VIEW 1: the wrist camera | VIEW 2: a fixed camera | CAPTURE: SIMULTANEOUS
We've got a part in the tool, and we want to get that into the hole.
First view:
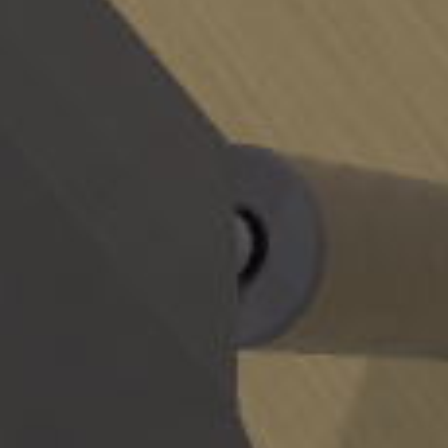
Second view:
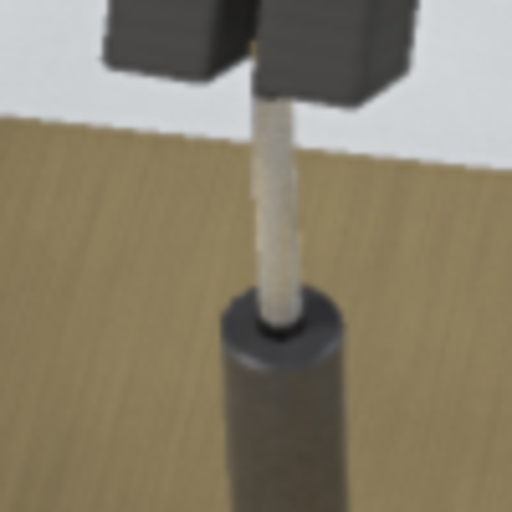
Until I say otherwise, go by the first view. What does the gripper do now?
It's lined up and straight, so push it straight in.
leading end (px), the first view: [223, 244]
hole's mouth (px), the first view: [229, 245]
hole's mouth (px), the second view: [281, 322]
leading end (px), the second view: [280, 313]
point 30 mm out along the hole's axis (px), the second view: [270, 41]
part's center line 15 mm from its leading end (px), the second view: [274, 175]
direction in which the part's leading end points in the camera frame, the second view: [0.08, 0.72, 0.68]
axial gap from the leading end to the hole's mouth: 1.0 mm
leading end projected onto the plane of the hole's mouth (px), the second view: [281, 322]
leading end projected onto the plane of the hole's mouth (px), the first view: [230, 245]
